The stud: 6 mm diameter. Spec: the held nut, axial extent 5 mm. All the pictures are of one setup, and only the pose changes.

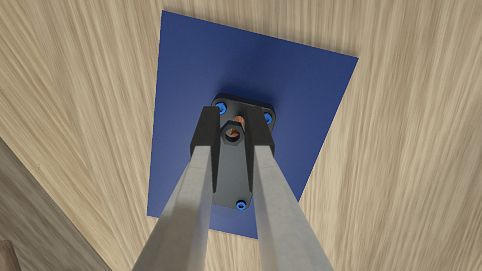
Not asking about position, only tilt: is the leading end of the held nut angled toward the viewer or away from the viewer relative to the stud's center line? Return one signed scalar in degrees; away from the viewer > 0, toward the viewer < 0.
-0.3

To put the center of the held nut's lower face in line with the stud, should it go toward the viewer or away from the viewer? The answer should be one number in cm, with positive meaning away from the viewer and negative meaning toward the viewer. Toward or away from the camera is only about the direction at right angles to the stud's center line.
0.47

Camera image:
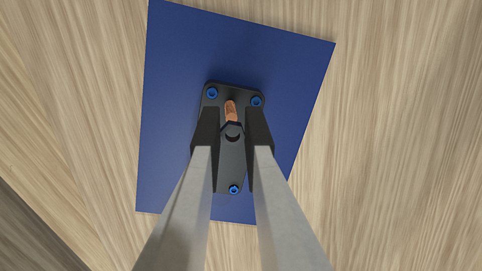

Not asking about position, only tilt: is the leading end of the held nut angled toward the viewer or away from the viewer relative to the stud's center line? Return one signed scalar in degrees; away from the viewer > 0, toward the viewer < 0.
-1.7

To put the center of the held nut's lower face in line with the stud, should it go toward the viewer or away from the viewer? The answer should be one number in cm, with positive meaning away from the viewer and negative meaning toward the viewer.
-0.21

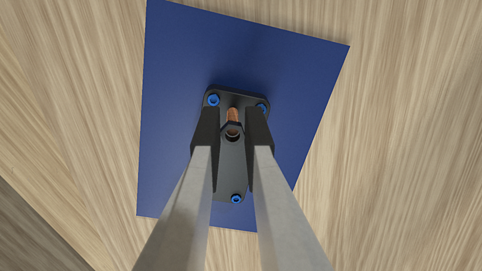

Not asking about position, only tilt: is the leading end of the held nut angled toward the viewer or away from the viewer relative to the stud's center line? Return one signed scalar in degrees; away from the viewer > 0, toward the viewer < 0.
0.0

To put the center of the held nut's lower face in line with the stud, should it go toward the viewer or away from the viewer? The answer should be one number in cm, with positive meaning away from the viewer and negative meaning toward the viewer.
0.00

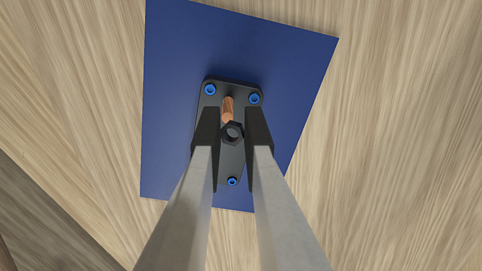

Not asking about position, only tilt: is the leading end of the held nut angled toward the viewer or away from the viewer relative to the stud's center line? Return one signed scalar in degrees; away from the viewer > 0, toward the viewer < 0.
4.4

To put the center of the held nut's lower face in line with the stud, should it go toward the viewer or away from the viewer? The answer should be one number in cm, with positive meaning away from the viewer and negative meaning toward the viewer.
-0.08

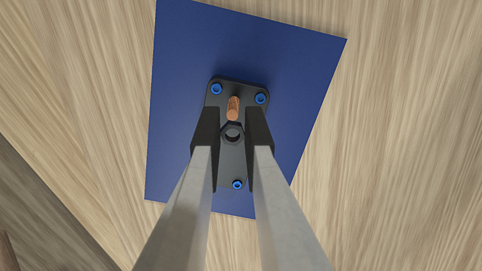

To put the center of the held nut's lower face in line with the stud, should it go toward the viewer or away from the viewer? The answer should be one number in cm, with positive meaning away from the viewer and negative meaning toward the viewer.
-0.31

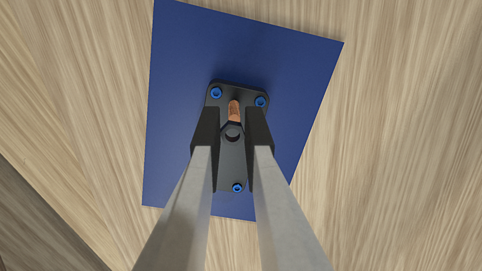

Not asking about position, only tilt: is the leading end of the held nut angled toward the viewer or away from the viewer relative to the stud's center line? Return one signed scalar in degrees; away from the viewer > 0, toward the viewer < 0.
0.0

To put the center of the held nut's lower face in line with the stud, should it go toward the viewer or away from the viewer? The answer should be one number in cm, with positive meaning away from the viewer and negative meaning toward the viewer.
-0.11

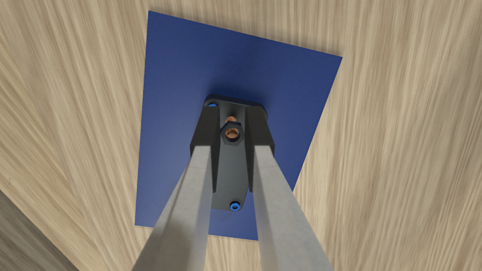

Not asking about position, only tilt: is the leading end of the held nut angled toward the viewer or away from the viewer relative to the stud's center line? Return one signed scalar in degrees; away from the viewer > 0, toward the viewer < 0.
2.8

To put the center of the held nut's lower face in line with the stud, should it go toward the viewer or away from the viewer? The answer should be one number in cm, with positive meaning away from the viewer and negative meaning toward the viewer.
0.45

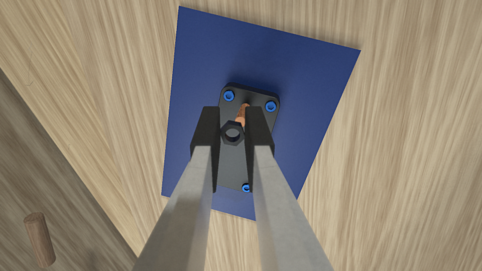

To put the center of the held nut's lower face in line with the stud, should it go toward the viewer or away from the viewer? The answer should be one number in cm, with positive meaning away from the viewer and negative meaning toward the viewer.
0.16
